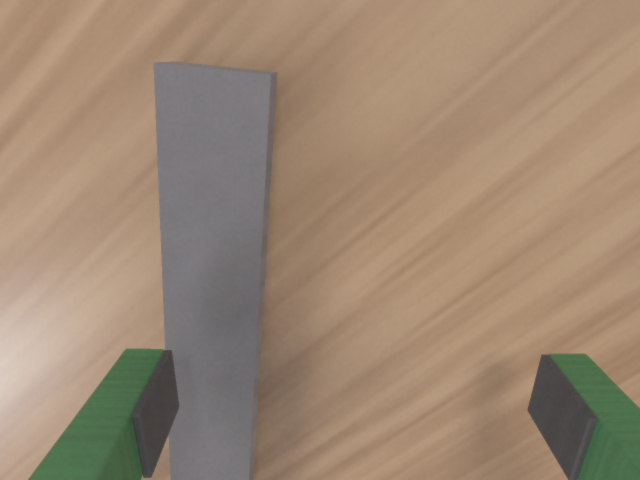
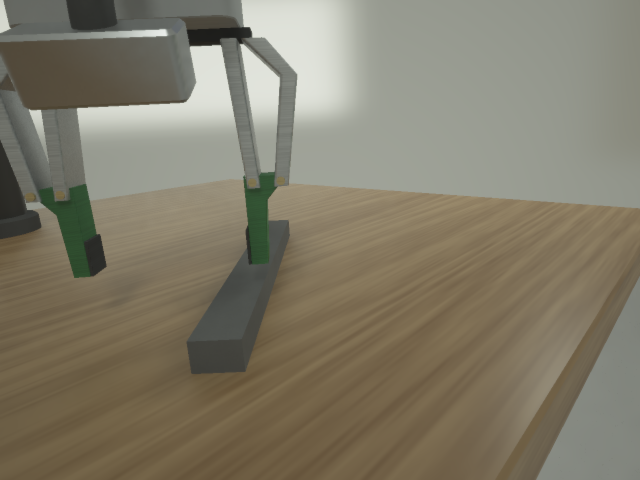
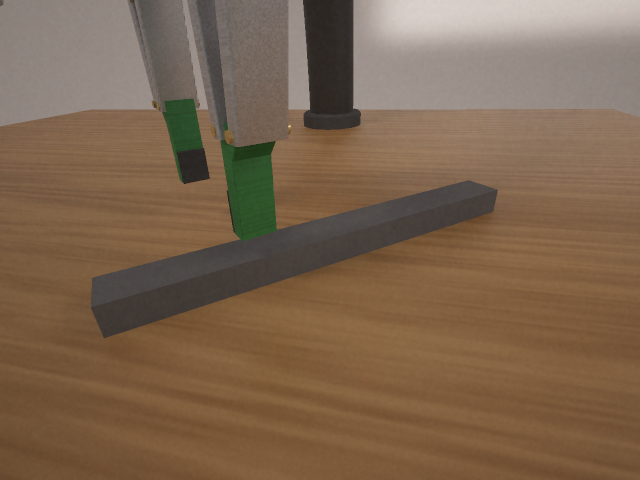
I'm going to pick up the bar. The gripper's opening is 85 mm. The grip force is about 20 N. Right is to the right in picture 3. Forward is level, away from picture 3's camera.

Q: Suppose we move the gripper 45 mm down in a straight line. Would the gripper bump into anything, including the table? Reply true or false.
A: true
